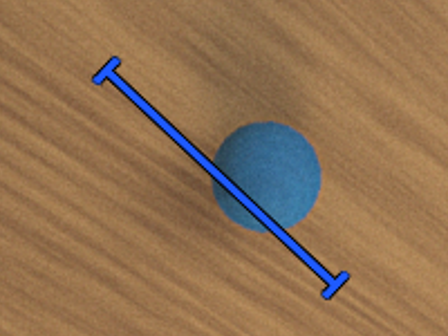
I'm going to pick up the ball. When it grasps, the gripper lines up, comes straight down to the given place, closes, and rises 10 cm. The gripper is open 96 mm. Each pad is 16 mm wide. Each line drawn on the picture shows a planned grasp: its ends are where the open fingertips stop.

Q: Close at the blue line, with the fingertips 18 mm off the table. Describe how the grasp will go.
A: It's held firmly, and lifts cleanly.
